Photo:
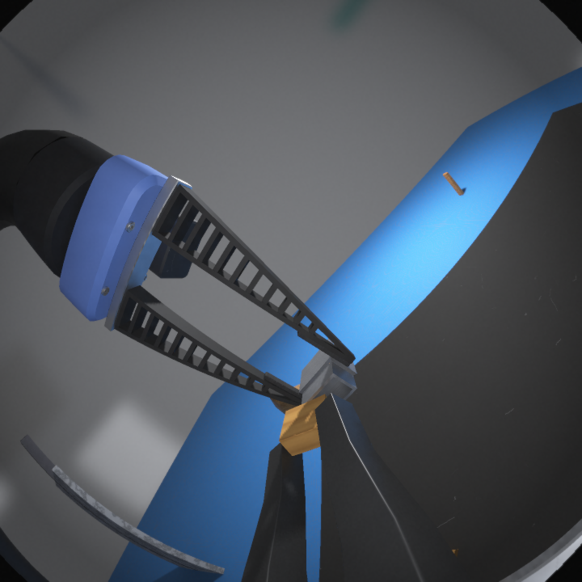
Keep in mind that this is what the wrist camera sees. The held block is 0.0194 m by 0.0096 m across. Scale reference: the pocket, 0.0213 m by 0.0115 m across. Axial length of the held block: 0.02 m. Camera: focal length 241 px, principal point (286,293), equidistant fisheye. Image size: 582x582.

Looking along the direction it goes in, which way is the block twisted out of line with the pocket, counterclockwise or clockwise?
It's twisted 23° clockwise out of line.
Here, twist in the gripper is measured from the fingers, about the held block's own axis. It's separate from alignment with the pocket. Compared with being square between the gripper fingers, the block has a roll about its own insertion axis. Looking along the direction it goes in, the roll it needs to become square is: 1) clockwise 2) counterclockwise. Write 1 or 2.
2
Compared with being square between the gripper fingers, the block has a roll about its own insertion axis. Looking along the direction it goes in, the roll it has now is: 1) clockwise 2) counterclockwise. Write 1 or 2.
1
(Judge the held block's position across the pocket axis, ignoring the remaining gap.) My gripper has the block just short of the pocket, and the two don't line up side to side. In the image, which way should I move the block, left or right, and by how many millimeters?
Right, 8.2 mm
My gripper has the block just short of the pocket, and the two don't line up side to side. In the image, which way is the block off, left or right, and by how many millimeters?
Left, 8.2 mm
